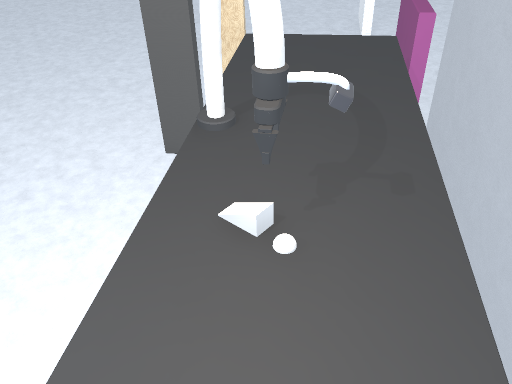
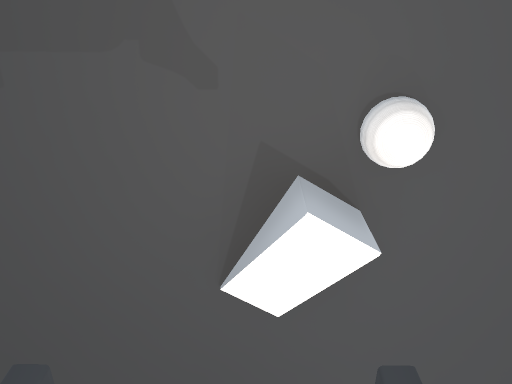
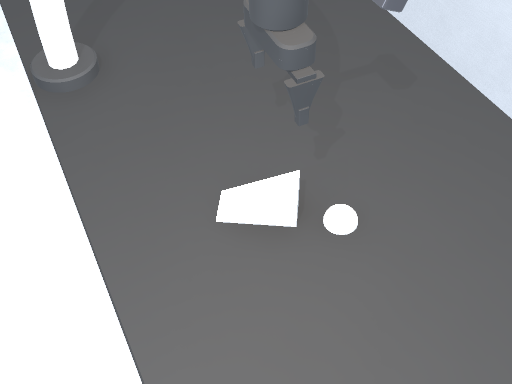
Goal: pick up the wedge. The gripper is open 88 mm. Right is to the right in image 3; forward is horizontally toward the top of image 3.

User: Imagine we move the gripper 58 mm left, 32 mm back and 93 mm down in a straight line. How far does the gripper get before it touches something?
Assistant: All the way
